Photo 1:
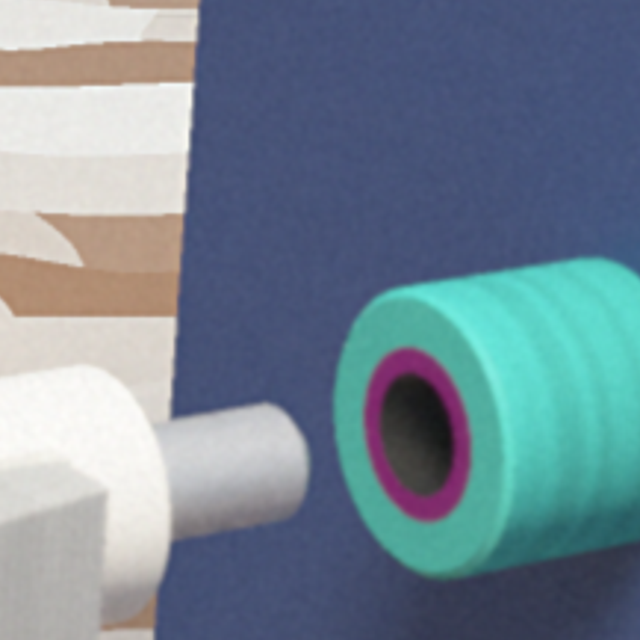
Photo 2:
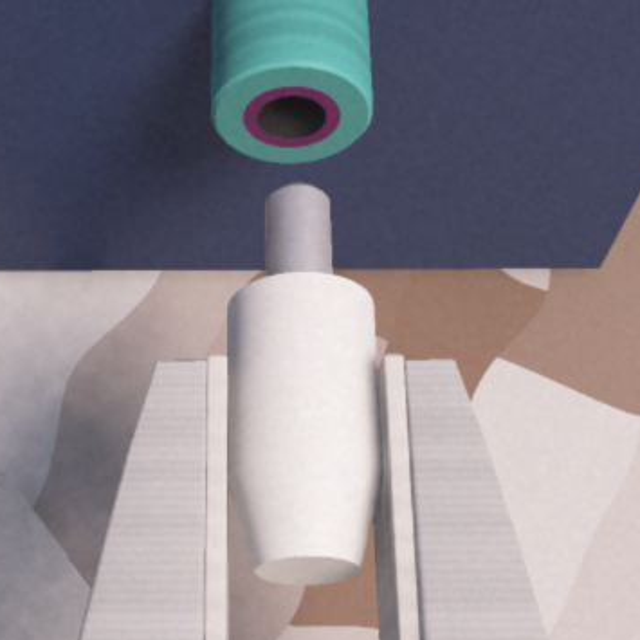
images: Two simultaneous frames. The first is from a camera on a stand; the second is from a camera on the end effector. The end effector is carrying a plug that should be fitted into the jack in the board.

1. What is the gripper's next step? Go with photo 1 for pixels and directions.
It's lined up and straight, so push it straight in.

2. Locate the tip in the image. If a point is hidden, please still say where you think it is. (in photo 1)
(285, 459)

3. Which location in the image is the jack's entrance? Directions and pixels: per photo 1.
(417, 434)

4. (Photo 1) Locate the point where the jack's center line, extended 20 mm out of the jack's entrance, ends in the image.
(77, 496)

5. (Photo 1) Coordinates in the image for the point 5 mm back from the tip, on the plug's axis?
(200, 475)

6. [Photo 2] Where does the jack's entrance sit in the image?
(291, 117)

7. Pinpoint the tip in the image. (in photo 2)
(297, 196)

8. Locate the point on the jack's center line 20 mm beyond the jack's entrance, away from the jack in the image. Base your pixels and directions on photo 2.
(296, 319)

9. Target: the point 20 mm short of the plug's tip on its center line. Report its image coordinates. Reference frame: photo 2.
(302, 410)

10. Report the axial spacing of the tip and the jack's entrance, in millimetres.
8.2

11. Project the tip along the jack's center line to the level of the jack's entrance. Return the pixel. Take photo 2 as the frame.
(295, 117)

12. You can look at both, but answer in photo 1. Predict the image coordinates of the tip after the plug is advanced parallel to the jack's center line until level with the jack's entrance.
(421, 435)
